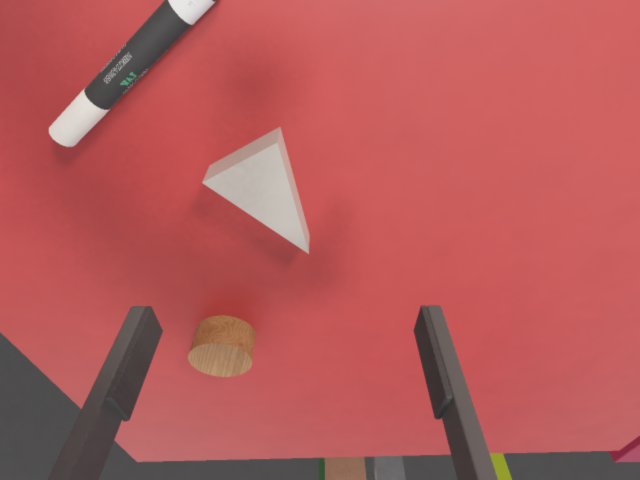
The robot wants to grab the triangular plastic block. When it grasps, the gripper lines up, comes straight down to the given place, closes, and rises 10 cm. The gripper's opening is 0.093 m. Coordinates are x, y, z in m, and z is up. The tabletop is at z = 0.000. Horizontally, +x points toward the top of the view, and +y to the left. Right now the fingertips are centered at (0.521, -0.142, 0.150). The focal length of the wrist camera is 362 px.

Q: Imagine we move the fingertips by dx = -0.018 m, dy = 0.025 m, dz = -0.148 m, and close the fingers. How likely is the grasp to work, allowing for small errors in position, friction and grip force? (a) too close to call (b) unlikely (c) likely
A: c

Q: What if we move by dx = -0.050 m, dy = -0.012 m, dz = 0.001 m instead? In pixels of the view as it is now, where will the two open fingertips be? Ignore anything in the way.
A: (216, 387) and (424, 386)

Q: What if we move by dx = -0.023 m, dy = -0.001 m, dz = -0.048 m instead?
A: (204, 267) and (390, 267)
